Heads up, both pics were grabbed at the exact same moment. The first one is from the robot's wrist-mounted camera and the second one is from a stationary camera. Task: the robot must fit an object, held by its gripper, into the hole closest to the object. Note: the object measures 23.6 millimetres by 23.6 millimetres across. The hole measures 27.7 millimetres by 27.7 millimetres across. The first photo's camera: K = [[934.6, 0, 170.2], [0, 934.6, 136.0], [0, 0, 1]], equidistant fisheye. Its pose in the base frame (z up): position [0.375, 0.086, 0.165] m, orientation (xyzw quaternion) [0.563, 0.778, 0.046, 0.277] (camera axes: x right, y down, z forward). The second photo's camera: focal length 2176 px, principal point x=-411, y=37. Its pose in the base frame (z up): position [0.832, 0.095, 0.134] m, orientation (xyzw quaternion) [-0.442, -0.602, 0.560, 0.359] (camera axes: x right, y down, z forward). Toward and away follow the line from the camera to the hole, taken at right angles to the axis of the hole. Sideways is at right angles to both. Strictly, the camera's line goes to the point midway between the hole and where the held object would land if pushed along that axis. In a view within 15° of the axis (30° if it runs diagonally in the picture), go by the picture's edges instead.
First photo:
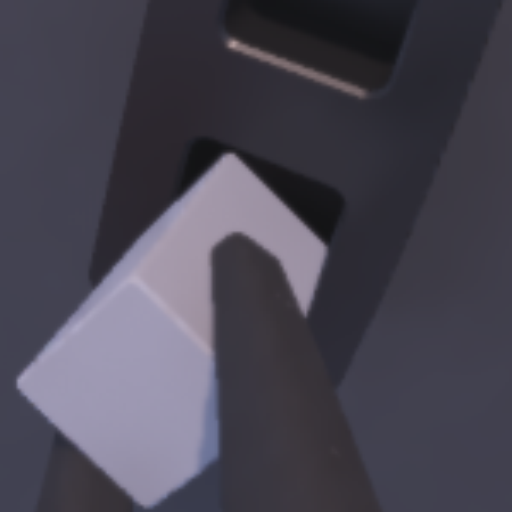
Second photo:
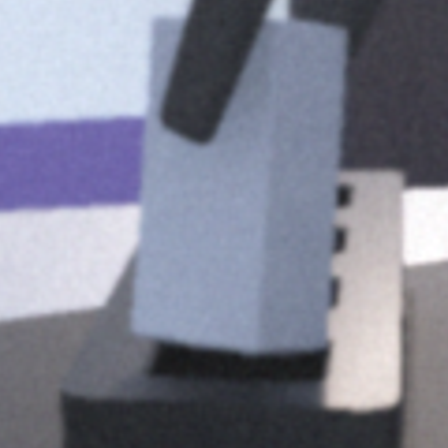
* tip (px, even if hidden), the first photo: x=232, y=244
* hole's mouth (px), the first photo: x=246, y=233
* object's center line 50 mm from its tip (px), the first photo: x=147, y=387
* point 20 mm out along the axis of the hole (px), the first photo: x=206, y=294
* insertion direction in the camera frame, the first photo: [0.38, -0.38, 0.84]
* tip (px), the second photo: x=229, y=343
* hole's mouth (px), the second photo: x=238, y=356
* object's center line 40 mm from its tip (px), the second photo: x=244, y=104
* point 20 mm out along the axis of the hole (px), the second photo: x=235, y=239
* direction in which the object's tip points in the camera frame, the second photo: [-0.07, 1.00, -0.03]
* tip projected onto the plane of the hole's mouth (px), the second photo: x=229, y=358
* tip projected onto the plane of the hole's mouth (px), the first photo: x=237, y=237
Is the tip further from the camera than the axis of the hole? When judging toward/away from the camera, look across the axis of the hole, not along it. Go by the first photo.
yes
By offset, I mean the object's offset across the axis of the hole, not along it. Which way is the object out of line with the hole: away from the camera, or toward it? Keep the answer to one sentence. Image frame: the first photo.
It is out of line away from the camera.
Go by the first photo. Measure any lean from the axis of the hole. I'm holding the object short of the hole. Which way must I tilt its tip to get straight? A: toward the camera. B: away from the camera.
A
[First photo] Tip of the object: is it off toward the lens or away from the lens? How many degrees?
Away from the lens, 11°
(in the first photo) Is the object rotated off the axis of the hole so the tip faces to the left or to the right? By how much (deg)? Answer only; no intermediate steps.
left, 2°
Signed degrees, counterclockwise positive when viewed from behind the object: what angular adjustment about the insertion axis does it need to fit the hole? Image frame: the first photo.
+26
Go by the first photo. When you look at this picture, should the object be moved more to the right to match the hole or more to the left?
right
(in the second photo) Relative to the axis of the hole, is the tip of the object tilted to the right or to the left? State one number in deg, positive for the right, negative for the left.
-5
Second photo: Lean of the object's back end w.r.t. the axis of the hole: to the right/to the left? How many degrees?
right, 5°
